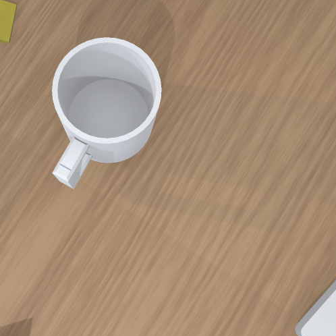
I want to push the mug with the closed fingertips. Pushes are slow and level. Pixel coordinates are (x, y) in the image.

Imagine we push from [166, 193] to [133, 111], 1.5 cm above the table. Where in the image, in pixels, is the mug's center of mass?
[103, 115]

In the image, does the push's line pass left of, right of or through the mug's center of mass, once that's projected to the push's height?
Right of it

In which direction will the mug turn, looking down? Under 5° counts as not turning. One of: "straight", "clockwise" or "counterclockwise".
counterclockwise
